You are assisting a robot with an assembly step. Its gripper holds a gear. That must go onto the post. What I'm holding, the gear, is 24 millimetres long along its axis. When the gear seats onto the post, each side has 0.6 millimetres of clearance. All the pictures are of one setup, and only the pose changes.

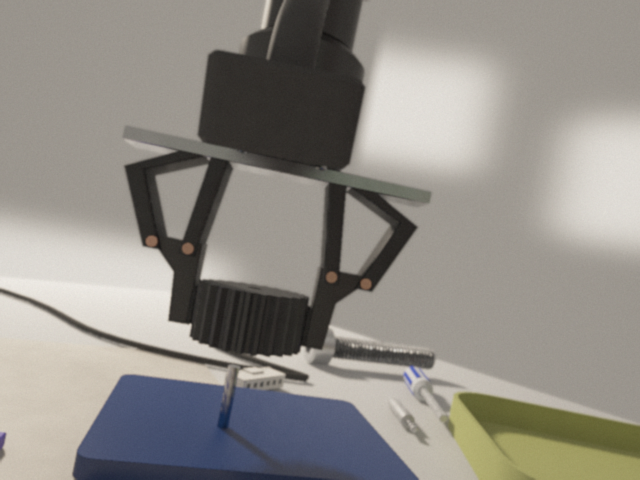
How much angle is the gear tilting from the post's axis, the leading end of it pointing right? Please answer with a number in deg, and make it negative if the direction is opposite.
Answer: 1
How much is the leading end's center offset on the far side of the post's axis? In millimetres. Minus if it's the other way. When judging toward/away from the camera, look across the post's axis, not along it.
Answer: -3.9
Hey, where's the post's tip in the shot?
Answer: (234, 366)
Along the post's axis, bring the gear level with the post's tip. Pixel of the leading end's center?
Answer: (240, 369)

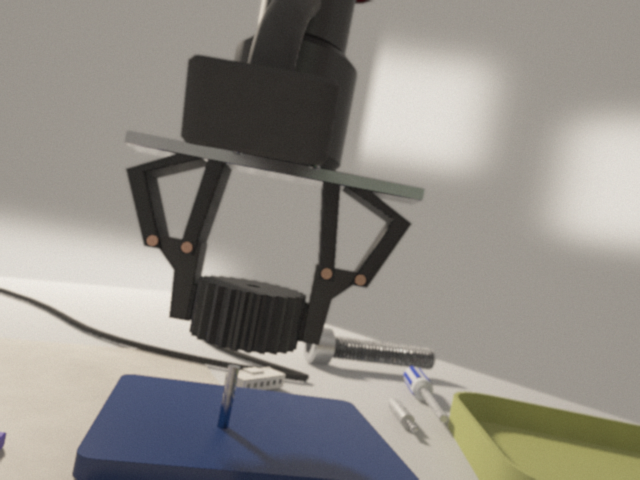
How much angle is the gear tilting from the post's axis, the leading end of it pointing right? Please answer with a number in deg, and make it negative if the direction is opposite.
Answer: 0
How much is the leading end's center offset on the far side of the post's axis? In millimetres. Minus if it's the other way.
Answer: 3.0
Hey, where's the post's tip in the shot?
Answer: (234, 366)
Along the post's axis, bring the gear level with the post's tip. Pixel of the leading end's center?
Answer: (238, 365)

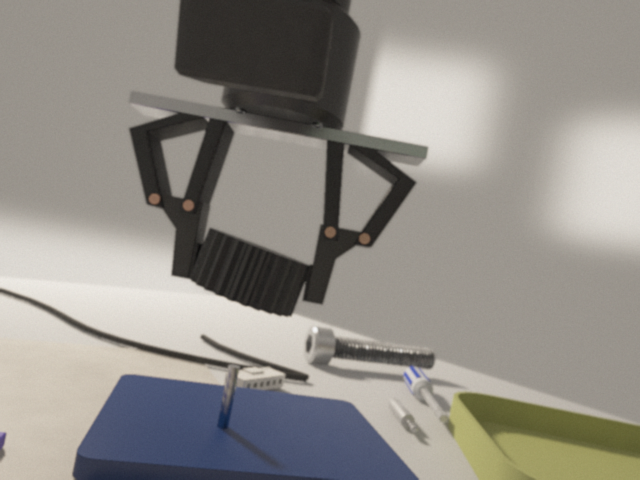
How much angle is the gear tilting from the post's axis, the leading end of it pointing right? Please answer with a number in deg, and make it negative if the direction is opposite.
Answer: -10
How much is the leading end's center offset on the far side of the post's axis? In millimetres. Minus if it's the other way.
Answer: 2.4
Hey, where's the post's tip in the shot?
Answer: (234, 366)
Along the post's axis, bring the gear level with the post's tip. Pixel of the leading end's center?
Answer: (228, 363)

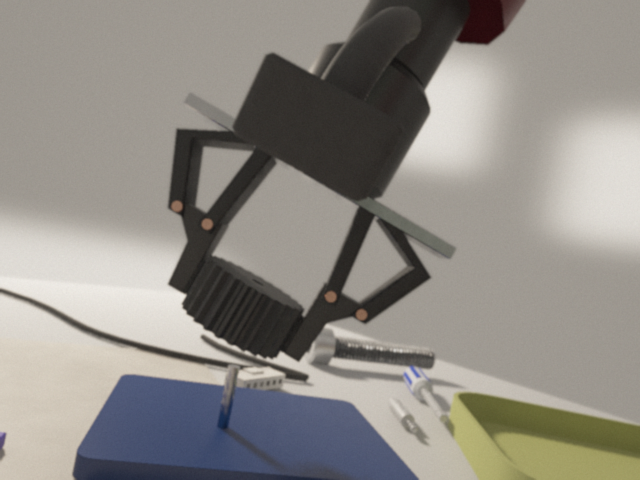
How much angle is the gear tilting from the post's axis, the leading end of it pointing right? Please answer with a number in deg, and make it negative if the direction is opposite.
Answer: -19
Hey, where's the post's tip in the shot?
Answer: (234, 366)
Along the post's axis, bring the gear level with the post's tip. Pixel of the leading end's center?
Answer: (223, 364)

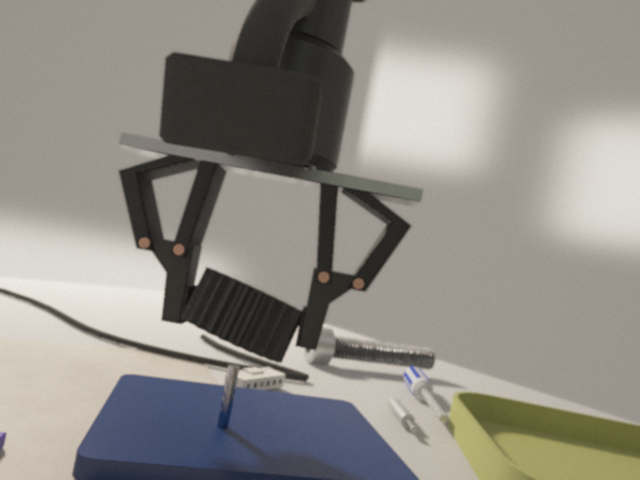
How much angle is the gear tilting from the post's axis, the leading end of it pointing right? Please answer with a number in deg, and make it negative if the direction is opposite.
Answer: -15
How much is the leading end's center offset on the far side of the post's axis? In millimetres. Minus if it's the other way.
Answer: -0.5
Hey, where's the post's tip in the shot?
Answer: (234, 366)
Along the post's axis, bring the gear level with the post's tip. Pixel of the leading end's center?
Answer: (227, 365)

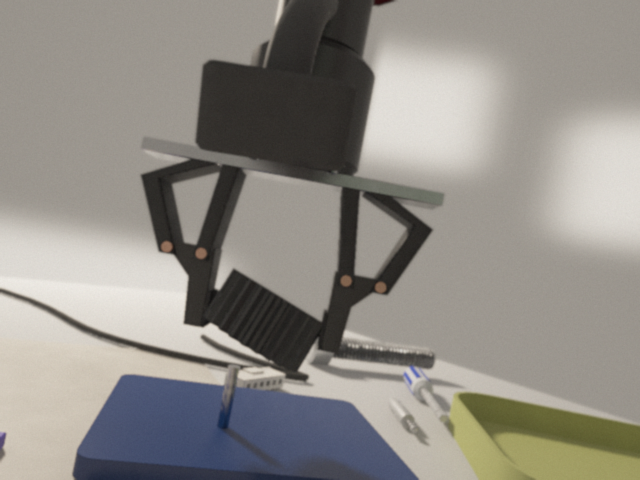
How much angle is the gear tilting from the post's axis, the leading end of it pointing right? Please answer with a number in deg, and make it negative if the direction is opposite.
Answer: -21
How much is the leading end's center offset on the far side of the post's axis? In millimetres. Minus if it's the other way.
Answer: -0.8
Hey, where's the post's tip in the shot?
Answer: (234, 366)
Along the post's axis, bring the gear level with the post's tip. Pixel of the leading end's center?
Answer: (245, 368)

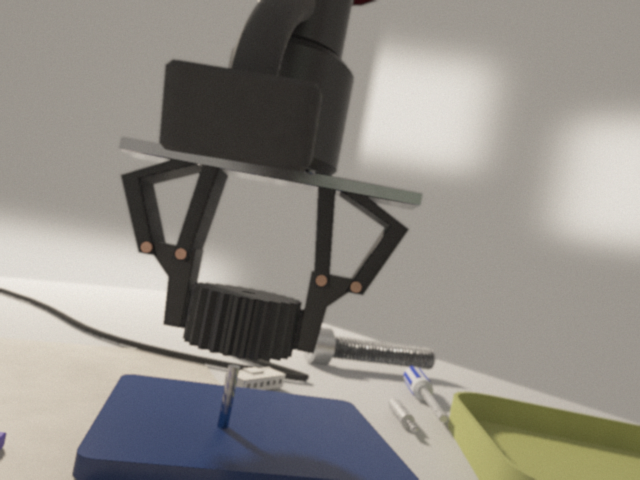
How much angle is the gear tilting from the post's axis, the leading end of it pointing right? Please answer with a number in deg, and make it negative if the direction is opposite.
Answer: 0
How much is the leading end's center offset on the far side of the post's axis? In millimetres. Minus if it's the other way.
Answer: 0.0
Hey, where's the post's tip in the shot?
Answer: (234, 366)
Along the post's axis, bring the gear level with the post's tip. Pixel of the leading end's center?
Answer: (234, 366)

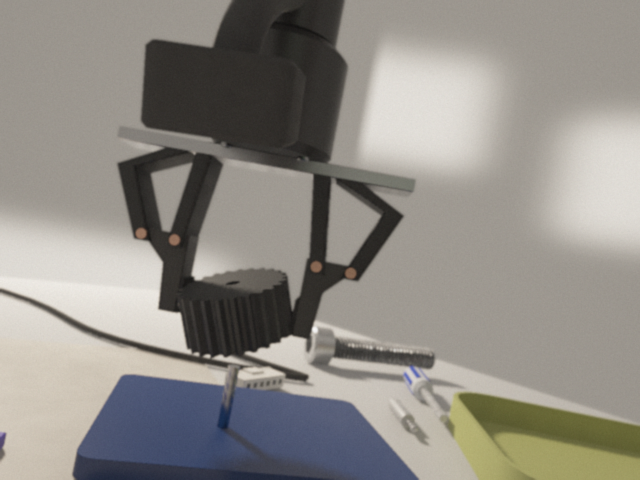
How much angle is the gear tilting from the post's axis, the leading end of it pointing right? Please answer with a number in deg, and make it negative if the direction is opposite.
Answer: 19
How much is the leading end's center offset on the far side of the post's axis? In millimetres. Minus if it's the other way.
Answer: 3.2
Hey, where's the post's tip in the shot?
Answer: (234, 366)
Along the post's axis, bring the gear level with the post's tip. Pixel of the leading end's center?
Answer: (235, 364)
